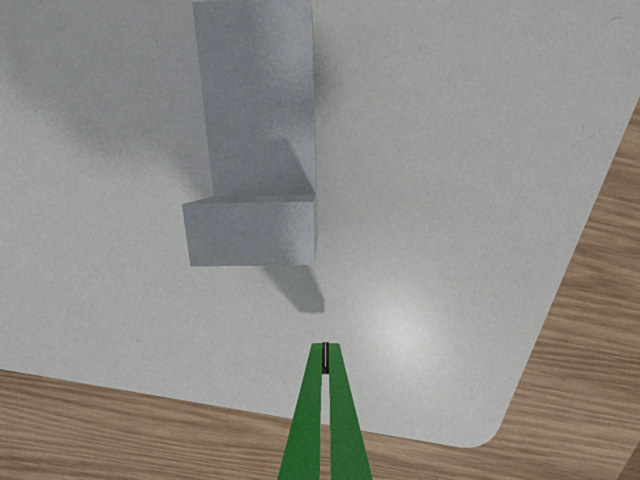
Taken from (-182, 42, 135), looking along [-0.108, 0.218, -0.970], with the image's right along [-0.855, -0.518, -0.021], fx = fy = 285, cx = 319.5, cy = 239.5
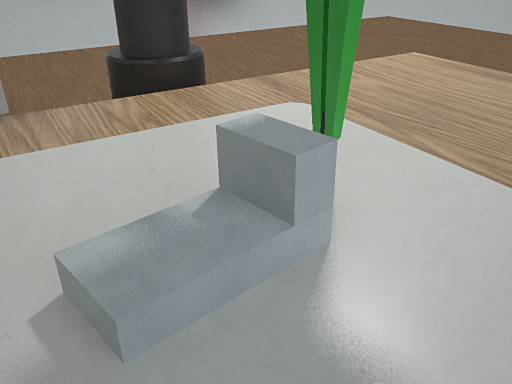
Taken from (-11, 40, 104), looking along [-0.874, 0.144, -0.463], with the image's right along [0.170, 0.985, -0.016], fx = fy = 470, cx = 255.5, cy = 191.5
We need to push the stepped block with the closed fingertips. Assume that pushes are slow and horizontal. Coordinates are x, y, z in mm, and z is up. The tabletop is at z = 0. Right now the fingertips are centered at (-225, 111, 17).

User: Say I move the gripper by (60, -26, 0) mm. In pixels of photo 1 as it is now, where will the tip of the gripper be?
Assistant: (237, 236)

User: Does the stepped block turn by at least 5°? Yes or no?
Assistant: Yes
